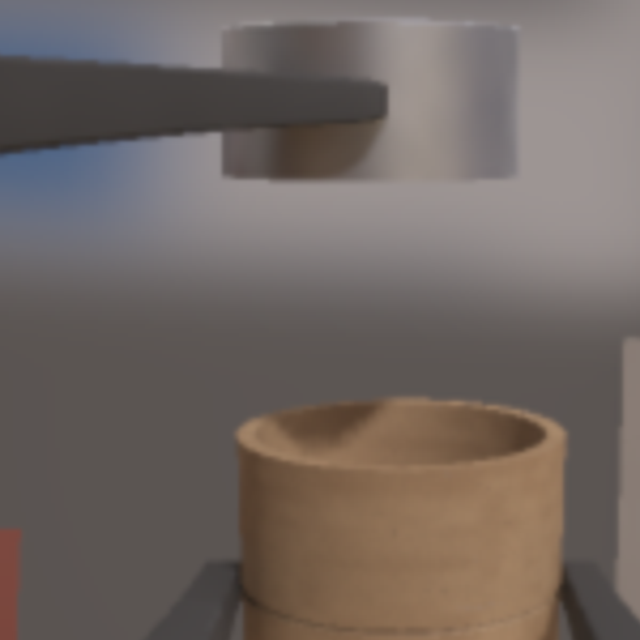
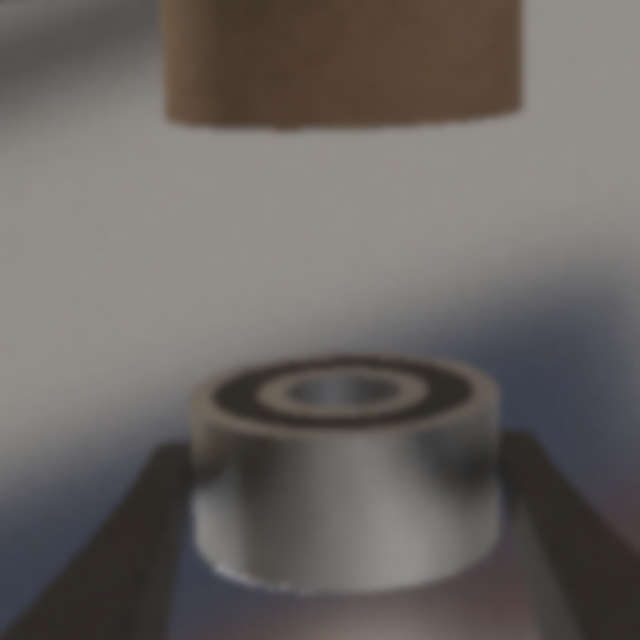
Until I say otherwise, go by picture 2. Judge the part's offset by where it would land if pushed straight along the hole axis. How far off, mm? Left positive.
1.1 mm

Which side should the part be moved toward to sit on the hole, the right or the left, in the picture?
right

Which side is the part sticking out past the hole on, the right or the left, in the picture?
left

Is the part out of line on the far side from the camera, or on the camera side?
On the camera side, 3.2 mm.
